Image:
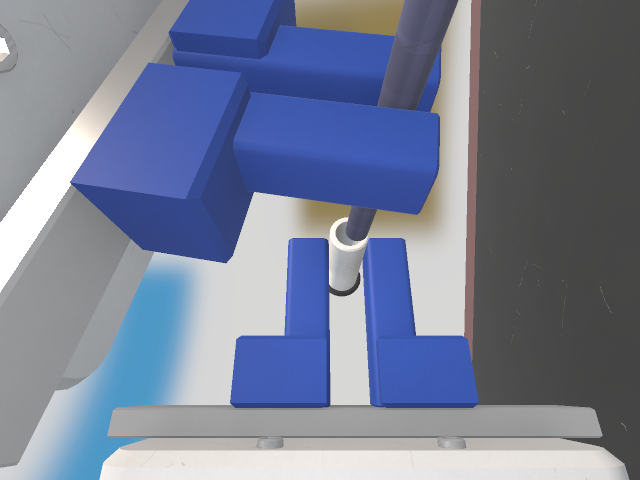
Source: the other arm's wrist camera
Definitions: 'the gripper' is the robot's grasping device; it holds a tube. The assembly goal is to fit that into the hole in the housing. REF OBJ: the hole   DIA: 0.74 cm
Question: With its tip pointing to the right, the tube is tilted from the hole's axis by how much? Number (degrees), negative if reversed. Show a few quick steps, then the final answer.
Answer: Tip at (356, 231)
50 mm back along its center line: (418, 39)
If it were straight, that would be at (400, 36)
The difference has a component of 18.5 px to the right
At about 8.04 px/mm, that's 18.5 / 8.04 = 2.3 mm
Its rear end leans asin(2.3 / 50) = 3° that way, so its tip points to the left
Answer: -3

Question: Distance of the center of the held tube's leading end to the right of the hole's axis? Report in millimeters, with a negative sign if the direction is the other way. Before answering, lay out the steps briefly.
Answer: Tip at (356, 231), hole at (349, 233)
Gap along the axis ≈ 1.8 mm
Pushed straight in, it lands at (355, 234)
Its miss has a component of 6.5 px to the right
Scale that way ≈ 3.81 px/mm
Offset = 6.5 / 3.81 = 1.7 mm
Answer: +1.7

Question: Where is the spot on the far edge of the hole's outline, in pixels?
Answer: (352, 221)

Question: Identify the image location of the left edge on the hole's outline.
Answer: (335, 230)

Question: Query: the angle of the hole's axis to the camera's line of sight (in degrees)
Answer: 29

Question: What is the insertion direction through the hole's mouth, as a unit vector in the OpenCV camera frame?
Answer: [-0.01, 0.47, 0.89]
